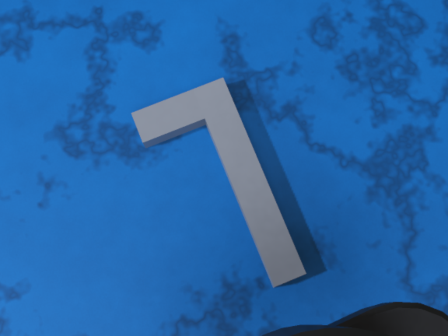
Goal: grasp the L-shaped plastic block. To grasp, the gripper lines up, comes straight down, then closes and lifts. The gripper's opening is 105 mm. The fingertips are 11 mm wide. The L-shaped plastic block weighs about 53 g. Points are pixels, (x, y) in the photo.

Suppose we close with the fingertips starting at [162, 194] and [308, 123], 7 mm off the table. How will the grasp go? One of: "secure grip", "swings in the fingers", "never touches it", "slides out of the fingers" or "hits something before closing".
secure grip
